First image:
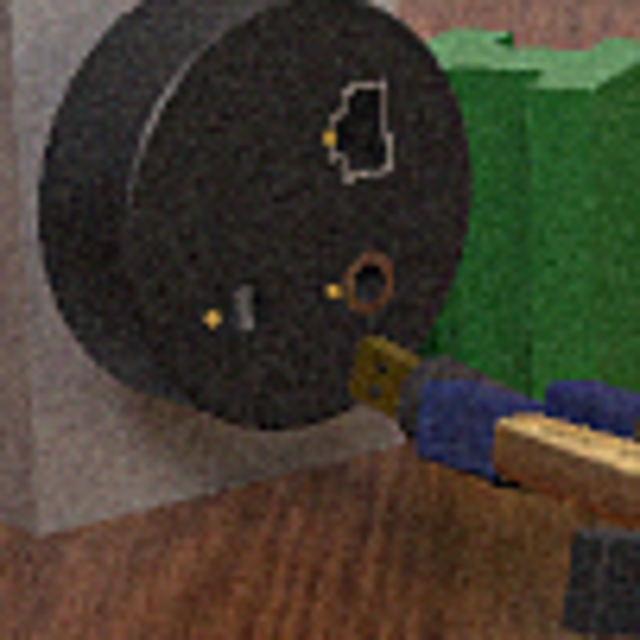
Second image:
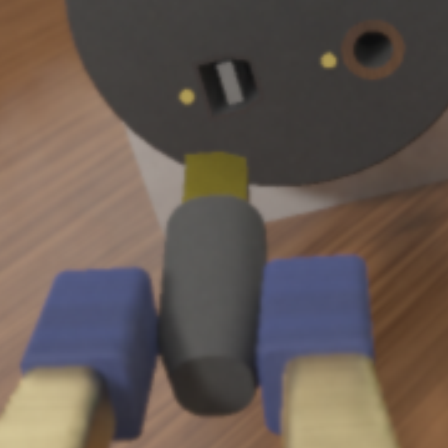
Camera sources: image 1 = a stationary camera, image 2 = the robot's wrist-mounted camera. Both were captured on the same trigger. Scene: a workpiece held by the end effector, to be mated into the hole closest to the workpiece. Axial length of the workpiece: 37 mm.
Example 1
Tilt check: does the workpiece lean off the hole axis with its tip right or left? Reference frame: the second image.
left
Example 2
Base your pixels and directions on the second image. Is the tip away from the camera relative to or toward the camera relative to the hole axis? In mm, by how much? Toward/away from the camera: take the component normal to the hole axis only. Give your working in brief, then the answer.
The second image: tip at (219, 178), hole at (229, 85)
The first image: tip at (372, 365), hole at (248, 309)
Let g be the gap along the axis, d the offset away from the second image's camera, and s the offset to the right in the second image
s ≈ 1.2 mm
In the second image it looks 11.6 mm out along the axis: 0.35 g + 0.94 d - 0.01 s = 11.6
In the first image it looks 18.3 mm out along the axis: 0.63 g - 0.05 d + 0.77 s = 18.3
Solving: g = 27.7 mm, d = 2.0 mm
Answer: away, 2.0 mm
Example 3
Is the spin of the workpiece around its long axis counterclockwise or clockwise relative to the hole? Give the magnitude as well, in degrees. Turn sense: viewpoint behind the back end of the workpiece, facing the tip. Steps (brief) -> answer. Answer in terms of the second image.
Across its tip, its midline runs from (190, 180) to (248, 175)
Matched to the hole, that would run from (191, 185) to (247, 171)
So it's rolled about 11° clockwise
Answer: clockwise, 11°
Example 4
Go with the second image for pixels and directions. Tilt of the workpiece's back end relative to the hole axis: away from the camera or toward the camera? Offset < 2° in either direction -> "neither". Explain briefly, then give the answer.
Tip at (219, 178)
30 mm back along its center line: (214, 340)
If it were straight, that would be at (195, 304)
The difference has a component of 34.2 px away from the camera
At about 8.29 px/mm, that's 34.2 / 8.29 = 4.1 mm
Its back end leans asin(4.1 / 30) = 8° that way, so its tip points toward the camera
Answer: away
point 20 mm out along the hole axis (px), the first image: (337, 337)
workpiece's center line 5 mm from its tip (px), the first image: (395, 378)
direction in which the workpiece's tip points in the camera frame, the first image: [-0.67, -0.40, 0.63]
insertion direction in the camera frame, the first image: [-0.67, -0.25, 0.70]
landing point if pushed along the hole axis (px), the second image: (234, 100)
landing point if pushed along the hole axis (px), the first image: (249, 327)
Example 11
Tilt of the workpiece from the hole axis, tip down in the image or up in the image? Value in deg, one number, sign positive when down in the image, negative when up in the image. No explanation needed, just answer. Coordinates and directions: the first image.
-8
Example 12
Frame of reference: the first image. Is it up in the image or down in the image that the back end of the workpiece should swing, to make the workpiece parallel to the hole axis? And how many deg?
up, 8°
